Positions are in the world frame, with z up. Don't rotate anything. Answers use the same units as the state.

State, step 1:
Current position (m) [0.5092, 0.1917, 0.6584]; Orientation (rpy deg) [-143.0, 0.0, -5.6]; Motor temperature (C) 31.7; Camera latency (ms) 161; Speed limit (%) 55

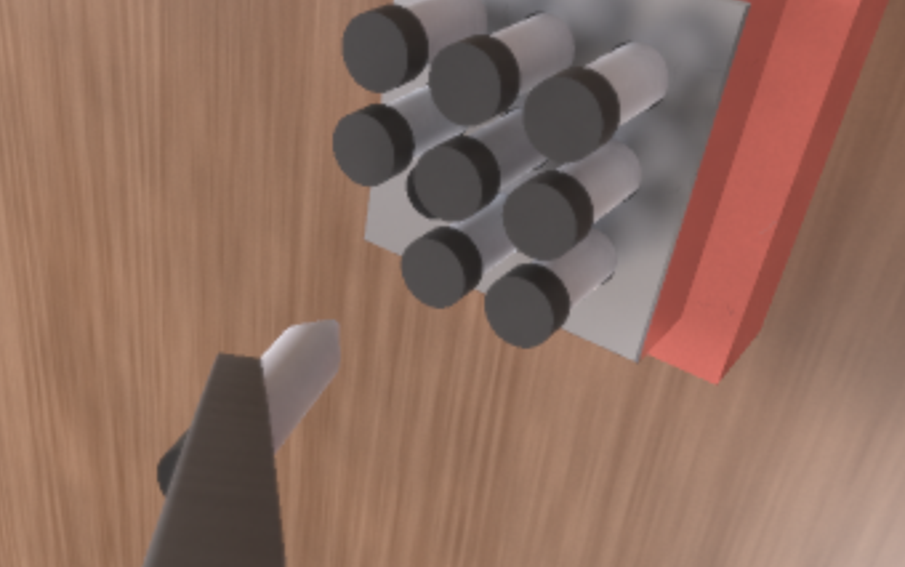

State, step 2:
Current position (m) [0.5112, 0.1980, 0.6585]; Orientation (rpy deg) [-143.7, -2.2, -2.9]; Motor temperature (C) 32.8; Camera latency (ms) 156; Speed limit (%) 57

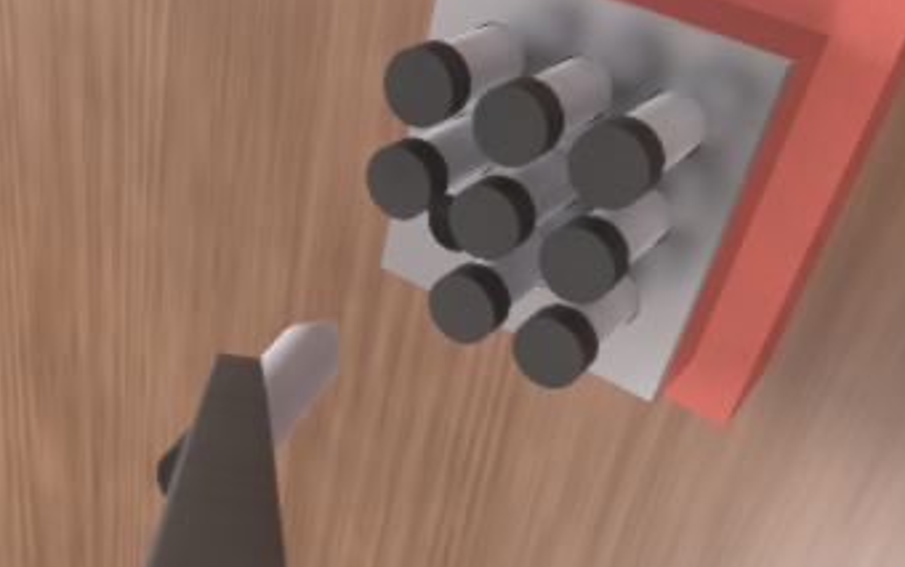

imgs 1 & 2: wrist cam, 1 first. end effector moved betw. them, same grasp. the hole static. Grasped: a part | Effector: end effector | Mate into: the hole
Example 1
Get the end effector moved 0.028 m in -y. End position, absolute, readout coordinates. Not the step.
[0.5112, 0.1700, 0.6585]
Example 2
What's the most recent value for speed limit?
57%
